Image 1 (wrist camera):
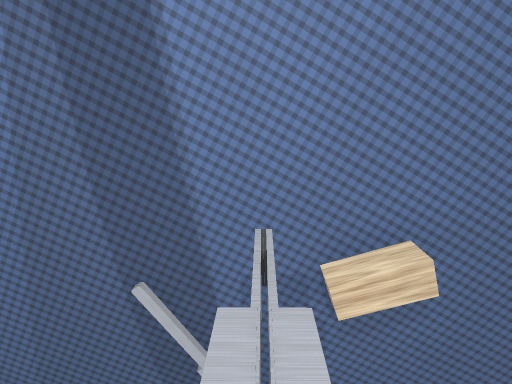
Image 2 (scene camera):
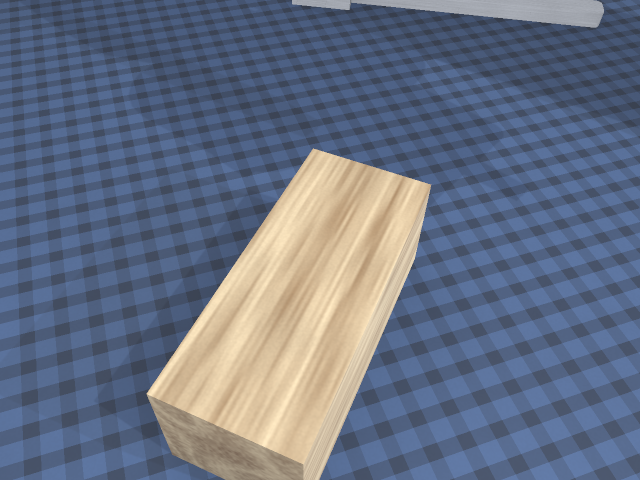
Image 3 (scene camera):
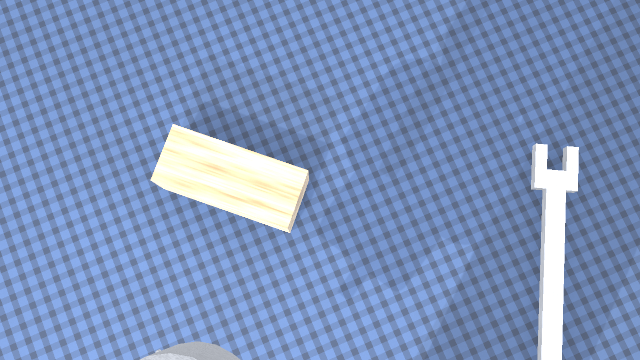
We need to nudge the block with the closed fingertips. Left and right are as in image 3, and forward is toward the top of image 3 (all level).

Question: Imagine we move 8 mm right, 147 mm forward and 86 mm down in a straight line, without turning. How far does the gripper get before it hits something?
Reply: About 126 mm
